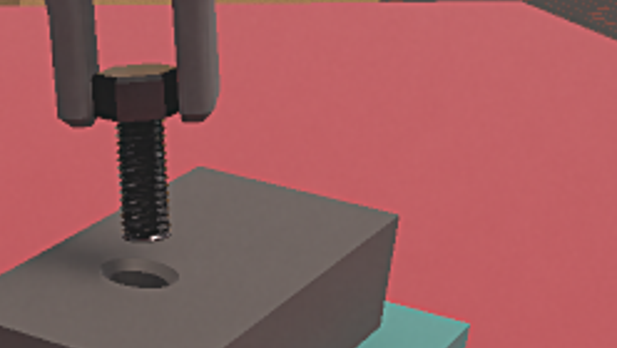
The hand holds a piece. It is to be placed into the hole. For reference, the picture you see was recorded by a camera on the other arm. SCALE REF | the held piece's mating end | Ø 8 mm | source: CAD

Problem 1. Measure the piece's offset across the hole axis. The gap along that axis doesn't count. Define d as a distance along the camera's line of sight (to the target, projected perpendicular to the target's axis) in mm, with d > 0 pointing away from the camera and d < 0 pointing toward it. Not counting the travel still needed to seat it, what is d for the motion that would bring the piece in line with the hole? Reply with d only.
1.7
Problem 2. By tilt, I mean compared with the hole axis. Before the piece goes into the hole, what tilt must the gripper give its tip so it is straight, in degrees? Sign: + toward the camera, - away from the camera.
-5°
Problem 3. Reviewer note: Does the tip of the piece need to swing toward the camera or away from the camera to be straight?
The tip needs to swing 5° away from the camera.
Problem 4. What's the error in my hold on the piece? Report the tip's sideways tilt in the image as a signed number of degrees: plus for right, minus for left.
10°
